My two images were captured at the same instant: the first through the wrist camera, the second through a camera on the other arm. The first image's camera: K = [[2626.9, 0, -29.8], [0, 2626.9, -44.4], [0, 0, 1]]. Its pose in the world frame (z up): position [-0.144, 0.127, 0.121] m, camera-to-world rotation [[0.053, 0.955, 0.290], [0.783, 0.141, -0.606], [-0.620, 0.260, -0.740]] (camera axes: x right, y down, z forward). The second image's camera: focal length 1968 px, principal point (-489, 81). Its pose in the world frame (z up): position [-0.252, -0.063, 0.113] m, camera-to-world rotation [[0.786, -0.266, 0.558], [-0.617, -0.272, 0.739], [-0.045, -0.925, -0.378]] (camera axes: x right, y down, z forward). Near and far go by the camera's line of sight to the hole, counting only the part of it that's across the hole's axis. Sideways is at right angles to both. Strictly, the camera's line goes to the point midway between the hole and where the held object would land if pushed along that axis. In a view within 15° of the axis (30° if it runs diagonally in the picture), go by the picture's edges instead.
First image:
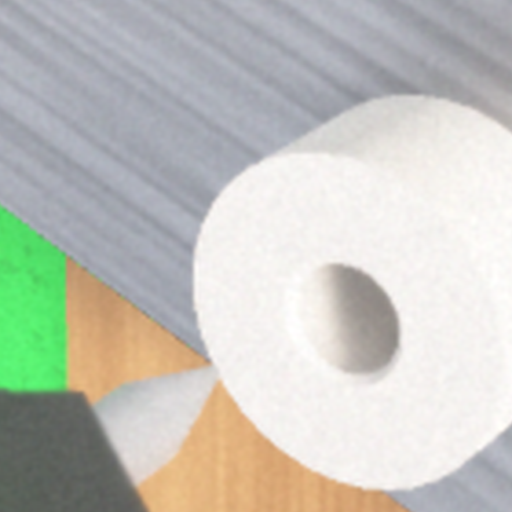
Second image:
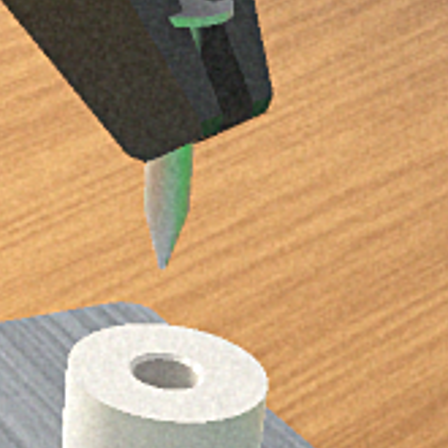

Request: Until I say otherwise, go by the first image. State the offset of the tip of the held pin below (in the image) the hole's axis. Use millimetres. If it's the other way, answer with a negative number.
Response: -1.9
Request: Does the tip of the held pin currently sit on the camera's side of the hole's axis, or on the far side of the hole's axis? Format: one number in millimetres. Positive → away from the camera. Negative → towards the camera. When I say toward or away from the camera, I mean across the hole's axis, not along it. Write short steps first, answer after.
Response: The first image: leading end at (214, 371), hole at (342, 322)
The second image: leading end at (162, 268), hole at (166, 370)
Let g be the gap along the axis, d the offset away from the first image's camera, and s the offset downward in the first image
s ≈ -1.9 mm
In the first image it looks 7.6 mm out along the axis: 0.63 g + 0.78 d + 0.01 s = 7.6
In the second image it looks 11.4 mm out along the axis: 0.87 g + 0.08 d + 0.49 s = 11.4
Solving: g = 14.3 mm, d = -1.8 mm
Answer: -1.8
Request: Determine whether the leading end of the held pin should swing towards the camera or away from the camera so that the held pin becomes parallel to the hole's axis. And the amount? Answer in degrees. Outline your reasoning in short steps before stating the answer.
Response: If it were straight, the held pin would be seen about 42° from end-on
It's seen about 41° from end-on
Its back end leans 42 - 41 = 1° towards the camera, so its leading end points away from the camera
Answer: 1° towards
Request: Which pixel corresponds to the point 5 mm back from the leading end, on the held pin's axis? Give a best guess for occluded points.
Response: (167, 406)
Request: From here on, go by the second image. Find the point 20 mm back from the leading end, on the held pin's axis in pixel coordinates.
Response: (173, 103)
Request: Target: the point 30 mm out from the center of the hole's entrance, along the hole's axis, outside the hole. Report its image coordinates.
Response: (188, 135)
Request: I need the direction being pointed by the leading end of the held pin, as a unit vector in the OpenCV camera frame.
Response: [0.06, 0.93, 0.36]
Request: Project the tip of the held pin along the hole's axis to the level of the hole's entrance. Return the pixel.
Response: (152, 378)
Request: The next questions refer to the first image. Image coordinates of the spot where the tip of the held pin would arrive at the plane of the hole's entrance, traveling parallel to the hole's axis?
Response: (343, 283)
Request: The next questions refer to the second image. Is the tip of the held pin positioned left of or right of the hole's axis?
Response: left
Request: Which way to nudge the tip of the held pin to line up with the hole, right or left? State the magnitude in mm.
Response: 1.5 mm right
